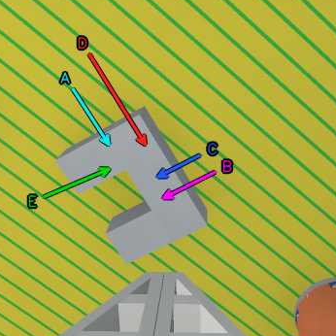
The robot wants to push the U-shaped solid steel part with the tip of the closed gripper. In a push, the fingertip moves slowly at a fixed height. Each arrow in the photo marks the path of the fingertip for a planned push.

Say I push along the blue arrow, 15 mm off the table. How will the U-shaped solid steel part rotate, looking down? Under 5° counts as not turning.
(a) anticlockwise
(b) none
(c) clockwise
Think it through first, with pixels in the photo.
The push goes from (199, 155) to (158, 176).
In the photo, it goes mostly left.
The center of mass is at (140, 183).
The push's line passes through the center of mass.
Pushing left, through the center of mass, slides it with almost no turn.
Answer: b
